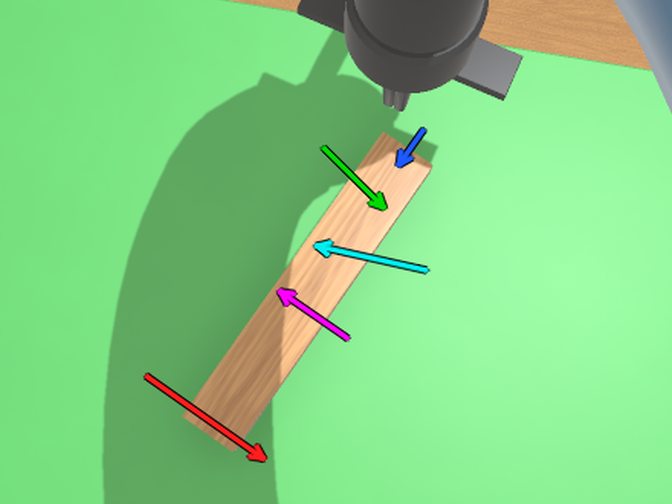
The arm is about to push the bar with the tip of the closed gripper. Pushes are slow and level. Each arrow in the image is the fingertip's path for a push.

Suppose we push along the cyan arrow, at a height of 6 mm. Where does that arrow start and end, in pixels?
From (426, 270) to (317, 246)

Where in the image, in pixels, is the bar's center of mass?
(309, 290)

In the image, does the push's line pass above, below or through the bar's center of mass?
Above it

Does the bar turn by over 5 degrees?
Yes
